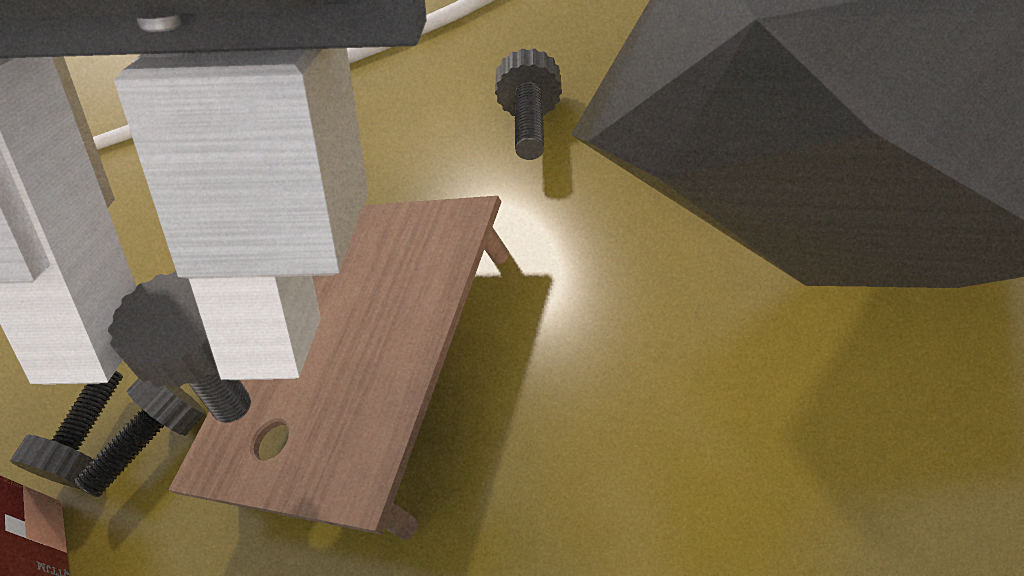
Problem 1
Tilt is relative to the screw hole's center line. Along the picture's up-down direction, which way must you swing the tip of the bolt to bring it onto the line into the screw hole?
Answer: Upward

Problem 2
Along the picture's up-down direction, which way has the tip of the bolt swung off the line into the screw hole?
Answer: Downward

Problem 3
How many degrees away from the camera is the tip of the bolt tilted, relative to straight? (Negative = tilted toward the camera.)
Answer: 19°

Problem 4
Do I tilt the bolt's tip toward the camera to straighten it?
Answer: Yes.

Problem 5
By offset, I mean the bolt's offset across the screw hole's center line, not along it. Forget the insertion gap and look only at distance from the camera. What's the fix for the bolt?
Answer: Move it away from the camera.
